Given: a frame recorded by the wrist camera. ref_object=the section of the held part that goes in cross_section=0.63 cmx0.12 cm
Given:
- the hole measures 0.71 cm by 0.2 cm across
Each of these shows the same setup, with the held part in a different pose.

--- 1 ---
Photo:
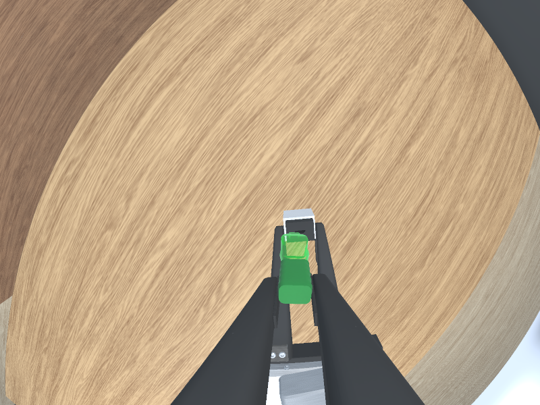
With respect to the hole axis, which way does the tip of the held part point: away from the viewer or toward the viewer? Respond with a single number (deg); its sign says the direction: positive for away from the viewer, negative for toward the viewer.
-1
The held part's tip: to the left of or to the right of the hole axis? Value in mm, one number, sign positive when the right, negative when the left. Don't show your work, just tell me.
-4.0
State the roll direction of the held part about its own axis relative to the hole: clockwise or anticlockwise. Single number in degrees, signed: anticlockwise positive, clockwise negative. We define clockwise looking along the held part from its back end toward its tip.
-7
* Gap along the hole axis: 11.6 mm

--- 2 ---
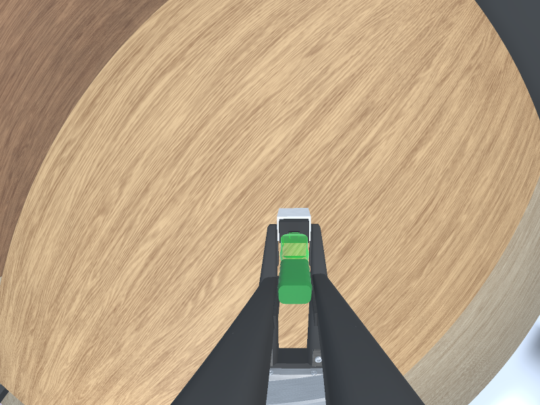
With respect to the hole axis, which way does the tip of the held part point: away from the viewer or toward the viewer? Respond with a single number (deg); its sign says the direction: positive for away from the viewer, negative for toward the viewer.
0
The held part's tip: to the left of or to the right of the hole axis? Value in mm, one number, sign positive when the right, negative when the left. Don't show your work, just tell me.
0.0
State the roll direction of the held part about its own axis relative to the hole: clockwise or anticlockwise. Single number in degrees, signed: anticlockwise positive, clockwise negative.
0
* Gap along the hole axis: 0.2 mm

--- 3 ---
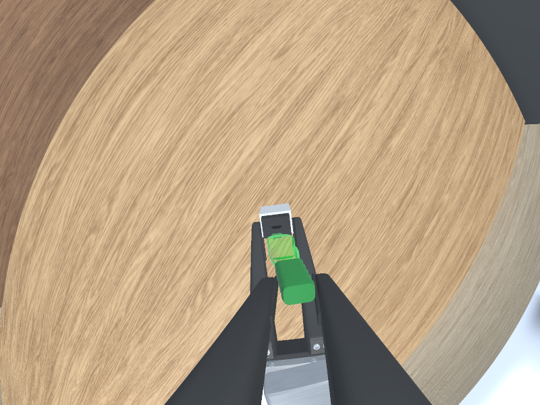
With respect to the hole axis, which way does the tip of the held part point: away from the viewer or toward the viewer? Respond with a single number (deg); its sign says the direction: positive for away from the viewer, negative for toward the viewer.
0
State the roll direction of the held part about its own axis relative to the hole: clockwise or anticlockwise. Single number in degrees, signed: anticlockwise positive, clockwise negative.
-2
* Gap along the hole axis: 11.0 mm

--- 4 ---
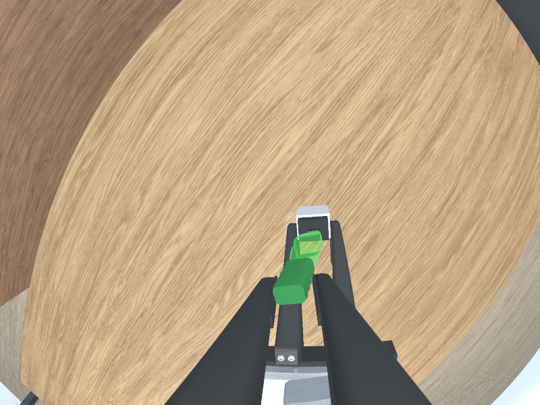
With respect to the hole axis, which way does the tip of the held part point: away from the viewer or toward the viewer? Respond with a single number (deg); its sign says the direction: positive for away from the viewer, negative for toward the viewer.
-1
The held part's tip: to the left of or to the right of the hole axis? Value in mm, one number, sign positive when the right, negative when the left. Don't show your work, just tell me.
-0.2
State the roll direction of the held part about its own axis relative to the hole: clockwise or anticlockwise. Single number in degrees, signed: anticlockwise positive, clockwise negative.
9
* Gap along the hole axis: 1.3 mm

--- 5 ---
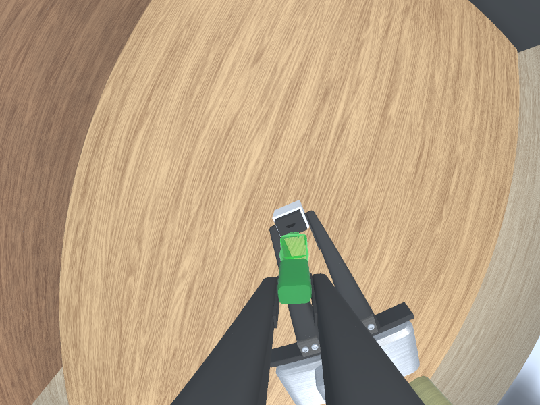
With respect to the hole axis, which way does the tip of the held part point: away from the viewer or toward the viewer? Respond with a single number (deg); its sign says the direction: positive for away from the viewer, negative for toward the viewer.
0
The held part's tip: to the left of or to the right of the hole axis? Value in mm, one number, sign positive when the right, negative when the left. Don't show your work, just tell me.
1.8
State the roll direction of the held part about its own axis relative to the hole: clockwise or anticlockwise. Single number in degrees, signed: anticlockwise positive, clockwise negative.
-18
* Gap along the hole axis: 15.3 mm

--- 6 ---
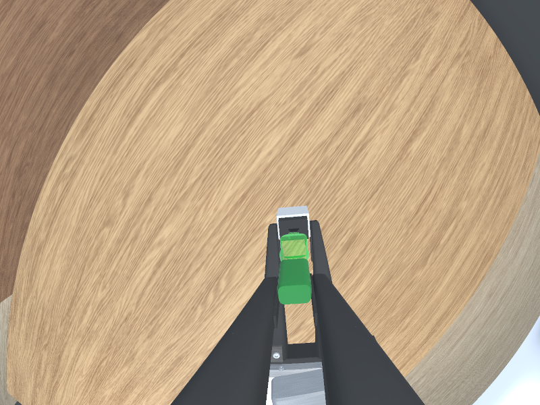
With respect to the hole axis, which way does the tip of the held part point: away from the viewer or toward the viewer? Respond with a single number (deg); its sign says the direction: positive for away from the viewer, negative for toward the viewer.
0
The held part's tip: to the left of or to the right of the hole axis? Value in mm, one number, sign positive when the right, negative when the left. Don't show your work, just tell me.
0.0
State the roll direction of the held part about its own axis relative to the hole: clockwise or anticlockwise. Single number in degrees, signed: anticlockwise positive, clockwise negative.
0
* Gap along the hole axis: 6.5 mm

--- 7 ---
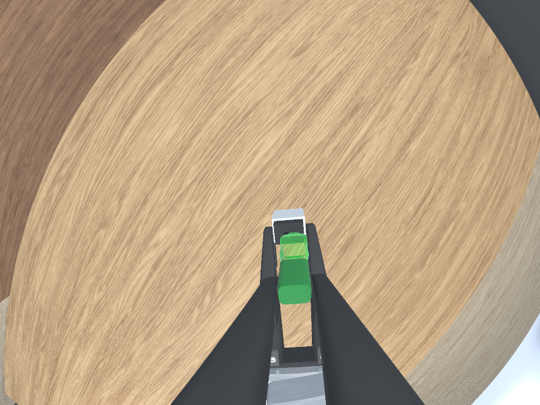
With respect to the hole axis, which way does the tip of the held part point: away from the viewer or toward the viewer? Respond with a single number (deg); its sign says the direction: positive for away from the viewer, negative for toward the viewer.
0
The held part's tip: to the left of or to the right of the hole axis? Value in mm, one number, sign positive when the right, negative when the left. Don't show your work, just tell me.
2.9
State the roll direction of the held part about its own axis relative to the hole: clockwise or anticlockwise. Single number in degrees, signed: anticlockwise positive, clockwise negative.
0
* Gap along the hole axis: 2.8 mm

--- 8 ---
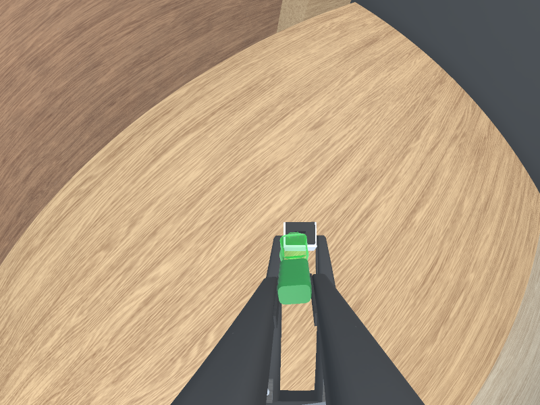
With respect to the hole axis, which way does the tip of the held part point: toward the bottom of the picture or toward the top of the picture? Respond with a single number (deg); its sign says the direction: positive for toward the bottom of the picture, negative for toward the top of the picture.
-27
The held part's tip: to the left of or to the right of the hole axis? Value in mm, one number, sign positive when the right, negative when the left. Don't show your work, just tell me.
-4.1
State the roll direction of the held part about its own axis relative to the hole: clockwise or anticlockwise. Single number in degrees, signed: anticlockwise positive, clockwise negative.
5
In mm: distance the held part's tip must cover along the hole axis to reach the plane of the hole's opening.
Hard to tell when looking along the axis: probably 0 to 9 mm. A look from the side would help.
